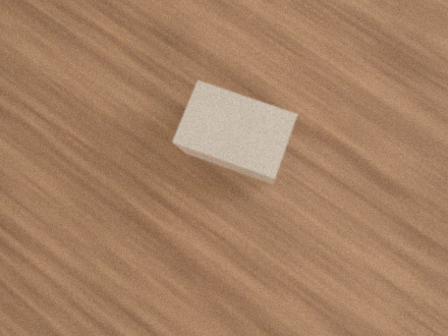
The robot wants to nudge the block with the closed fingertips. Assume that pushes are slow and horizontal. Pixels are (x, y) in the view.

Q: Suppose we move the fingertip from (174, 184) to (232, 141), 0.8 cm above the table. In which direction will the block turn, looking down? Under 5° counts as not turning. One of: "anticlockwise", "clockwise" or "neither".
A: clockwise
